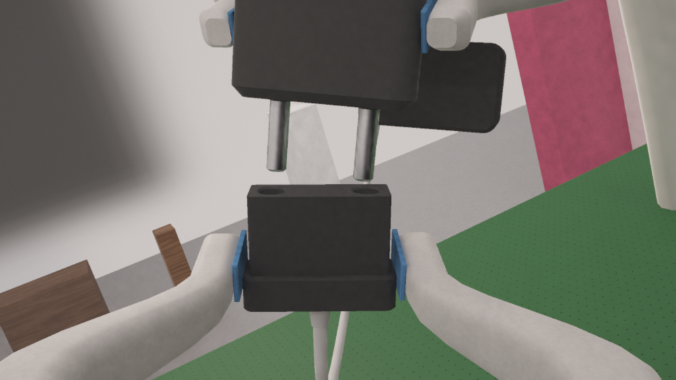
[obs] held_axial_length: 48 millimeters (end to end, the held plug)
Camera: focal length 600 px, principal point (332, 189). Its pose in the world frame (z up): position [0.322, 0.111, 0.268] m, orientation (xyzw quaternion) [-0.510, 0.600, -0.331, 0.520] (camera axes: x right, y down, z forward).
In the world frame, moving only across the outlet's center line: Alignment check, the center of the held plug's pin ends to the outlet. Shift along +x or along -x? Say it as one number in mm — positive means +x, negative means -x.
-8.6
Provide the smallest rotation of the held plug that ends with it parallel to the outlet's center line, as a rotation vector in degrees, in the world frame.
[-4, -3, -1]
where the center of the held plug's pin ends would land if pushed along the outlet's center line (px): (319, 179)
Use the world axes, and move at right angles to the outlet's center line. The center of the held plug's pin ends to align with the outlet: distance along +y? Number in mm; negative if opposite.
-0.7
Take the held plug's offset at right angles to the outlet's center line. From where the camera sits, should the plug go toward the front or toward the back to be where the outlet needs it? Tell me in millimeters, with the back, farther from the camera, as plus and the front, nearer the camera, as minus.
-8.6 mm
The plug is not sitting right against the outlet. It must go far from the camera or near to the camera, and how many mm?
Near to the camera, by 8.6 mm.
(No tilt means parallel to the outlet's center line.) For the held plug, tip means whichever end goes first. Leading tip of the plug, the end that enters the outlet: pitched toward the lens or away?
Toward the lens
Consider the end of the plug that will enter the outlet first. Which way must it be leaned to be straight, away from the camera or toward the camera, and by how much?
Away from the camera, 3°
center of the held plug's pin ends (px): (319, 175)
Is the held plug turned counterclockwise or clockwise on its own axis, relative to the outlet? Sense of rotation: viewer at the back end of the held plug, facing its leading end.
clockwise
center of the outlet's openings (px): (319, 190)
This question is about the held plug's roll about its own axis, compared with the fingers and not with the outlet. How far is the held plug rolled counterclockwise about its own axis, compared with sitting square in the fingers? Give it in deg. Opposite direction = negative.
8
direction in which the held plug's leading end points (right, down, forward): [-0.08, 0.97, 0.21]
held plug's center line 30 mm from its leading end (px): (329, 31)
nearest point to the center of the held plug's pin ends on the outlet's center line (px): (319, 185)
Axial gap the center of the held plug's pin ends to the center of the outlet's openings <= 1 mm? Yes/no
yes
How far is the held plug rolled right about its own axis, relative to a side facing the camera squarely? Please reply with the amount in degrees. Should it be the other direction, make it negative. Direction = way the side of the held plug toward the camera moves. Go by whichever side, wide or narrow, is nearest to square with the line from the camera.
-10
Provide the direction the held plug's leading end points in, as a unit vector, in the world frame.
[-0.06, 0.36, -0.93]
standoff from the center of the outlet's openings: 0.9 mm
